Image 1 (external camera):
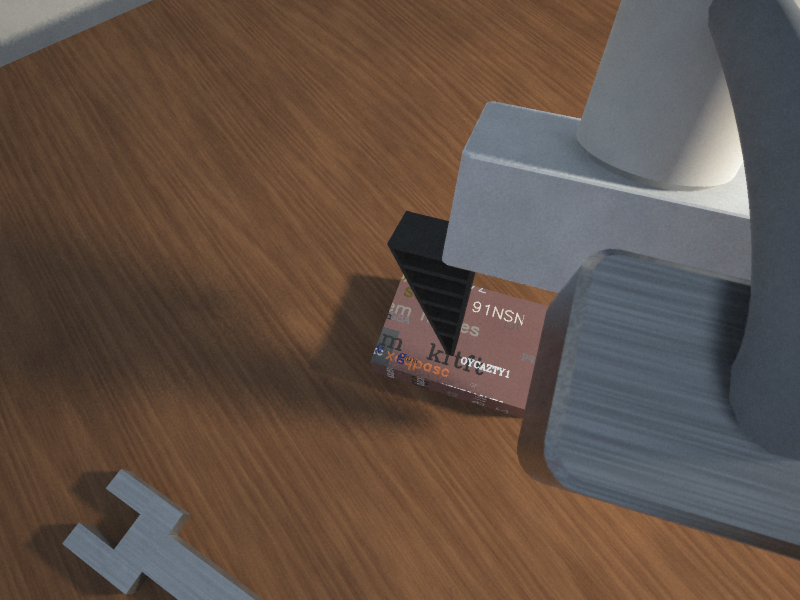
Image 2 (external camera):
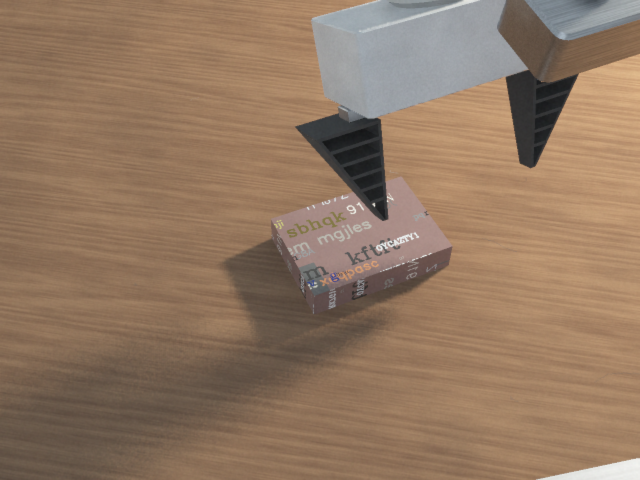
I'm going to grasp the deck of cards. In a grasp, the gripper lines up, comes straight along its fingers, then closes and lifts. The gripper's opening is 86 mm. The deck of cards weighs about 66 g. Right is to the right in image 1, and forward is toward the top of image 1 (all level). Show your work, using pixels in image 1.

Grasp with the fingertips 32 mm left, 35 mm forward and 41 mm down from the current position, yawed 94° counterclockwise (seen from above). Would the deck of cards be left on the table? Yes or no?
Open fingertips: (449, 413) and (478, 268)
Their height above the table: 13 mm
Way in: clear.
The fingers overlap it by 6 mm from their tips.
Width at the pads: 60 mm
Once gripped, the pads press on it about 5° from head-on.
Weight: about 66 g
Center of mass: (461, 339)
The pads can hold that.
Answer: No
